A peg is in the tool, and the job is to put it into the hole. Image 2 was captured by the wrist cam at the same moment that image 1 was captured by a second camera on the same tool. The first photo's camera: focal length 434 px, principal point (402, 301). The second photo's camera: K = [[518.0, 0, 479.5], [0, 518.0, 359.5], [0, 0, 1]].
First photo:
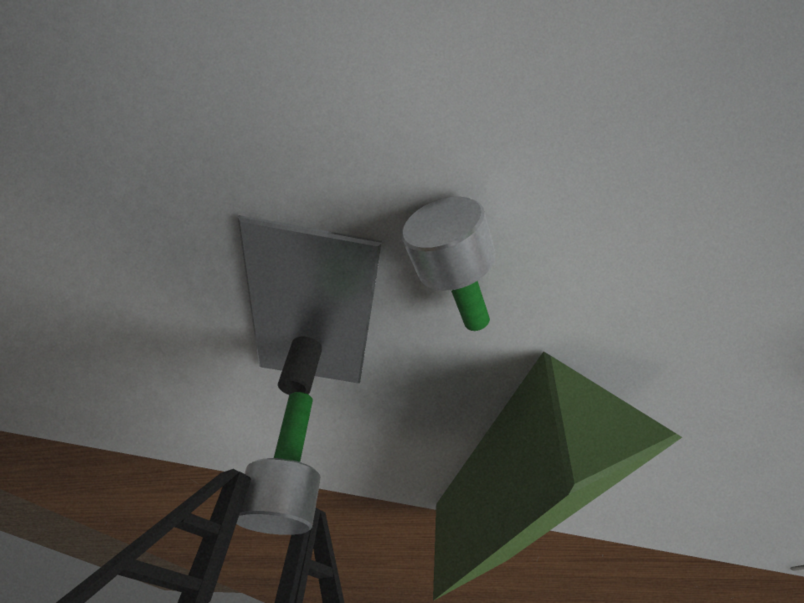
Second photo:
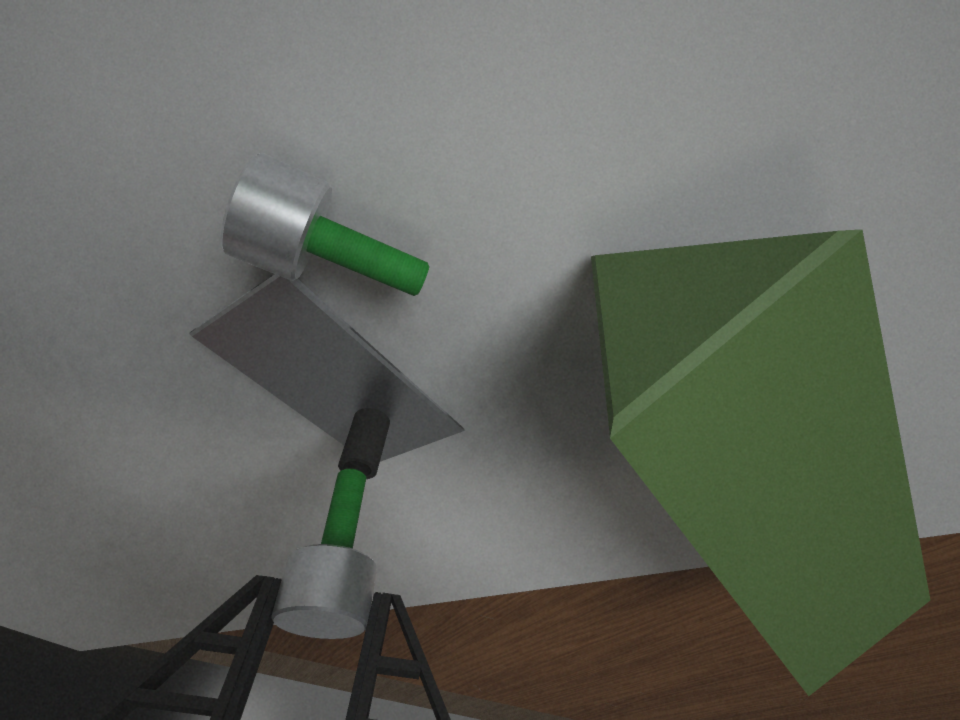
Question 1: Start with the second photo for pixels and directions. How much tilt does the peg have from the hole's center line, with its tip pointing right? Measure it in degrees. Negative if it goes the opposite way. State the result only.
-4.0
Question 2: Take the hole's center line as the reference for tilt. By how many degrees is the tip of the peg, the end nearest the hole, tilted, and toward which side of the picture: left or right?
4.0° to the left
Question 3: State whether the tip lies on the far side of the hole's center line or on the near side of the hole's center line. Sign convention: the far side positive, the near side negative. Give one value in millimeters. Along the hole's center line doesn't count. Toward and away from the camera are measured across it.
-4.3
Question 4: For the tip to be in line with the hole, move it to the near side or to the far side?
Far side
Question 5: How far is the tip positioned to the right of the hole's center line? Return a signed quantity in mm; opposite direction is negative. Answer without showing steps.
-0.7
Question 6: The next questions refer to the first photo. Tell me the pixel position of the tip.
(301, 396)
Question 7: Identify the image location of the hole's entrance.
(294, 387)
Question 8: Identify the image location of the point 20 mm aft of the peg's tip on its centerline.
(283, 475)
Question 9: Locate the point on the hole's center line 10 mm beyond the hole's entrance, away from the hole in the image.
(283, 421)
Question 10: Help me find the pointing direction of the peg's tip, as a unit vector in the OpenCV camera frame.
[0.05, -0.75, 0.66]
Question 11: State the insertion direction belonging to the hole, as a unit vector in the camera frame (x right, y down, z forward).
[0.09, -0.71, 0.70]
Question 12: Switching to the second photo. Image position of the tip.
(352, 474)
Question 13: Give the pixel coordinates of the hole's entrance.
(357, 469)
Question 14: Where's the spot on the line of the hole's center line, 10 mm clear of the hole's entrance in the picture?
(345, 508)
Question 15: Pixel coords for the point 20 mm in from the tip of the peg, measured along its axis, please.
(332, 566)
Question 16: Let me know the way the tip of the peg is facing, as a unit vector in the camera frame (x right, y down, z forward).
[0.02, -0.72, 0.69]
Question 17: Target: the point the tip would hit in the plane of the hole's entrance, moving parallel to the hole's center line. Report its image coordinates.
(357, 458)
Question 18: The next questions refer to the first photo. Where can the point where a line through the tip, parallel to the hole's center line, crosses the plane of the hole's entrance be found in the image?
(305, 383)
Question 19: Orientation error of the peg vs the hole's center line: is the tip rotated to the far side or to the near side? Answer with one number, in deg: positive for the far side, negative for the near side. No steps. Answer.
-2.4
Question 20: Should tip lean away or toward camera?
away
